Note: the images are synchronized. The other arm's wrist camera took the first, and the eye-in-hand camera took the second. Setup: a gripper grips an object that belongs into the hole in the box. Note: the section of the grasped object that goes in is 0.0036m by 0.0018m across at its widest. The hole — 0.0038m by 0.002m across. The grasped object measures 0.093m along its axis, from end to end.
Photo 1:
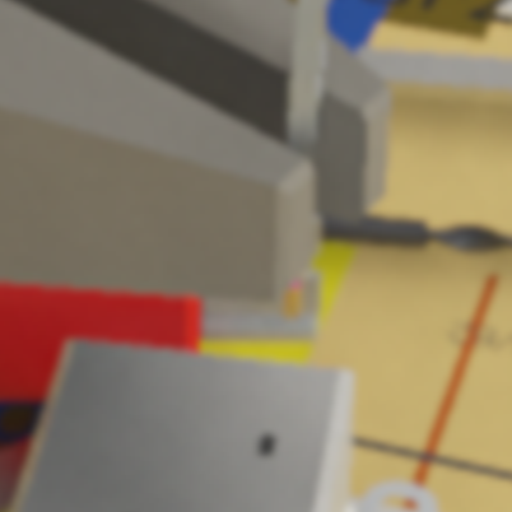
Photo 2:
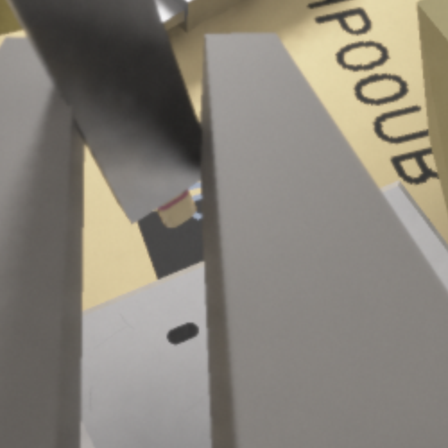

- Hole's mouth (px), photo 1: (266,445)
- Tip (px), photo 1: (290,313)
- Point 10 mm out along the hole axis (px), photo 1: (267,375)
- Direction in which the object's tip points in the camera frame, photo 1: [-0.05, 0.97, 0.26]
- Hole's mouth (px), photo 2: (182,333)
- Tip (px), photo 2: (179,215)
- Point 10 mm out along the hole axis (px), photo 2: (185,287)
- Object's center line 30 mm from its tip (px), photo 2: (95,28)
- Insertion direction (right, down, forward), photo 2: [0.02, 0.58, 0.82]
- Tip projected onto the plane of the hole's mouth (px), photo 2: (176,313)
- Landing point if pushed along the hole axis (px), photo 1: (287,450)
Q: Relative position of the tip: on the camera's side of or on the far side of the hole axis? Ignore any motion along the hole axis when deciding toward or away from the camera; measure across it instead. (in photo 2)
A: Far side
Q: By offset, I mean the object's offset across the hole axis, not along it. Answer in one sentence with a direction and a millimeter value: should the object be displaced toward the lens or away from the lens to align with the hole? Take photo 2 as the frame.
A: It should be displaced 2.4 mm toward the lens.
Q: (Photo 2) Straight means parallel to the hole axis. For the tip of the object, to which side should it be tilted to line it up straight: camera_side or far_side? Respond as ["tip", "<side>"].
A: ["tip", "camera_side"]
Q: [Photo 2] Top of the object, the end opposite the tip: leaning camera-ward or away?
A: Camera-ward
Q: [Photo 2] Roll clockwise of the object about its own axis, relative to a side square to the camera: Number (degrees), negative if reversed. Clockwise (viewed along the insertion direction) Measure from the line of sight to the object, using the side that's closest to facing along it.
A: -10
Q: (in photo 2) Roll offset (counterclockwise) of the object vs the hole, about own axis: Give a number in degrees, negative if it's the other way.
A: 4
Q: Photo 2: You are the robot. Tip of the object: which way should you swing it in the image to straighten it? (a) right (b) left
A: b
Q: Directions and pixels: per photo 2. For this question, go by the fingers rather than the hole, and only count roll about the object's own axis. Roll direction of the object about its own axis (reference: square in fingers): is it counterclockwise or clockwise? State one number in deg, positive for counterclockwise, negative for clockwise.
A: 29
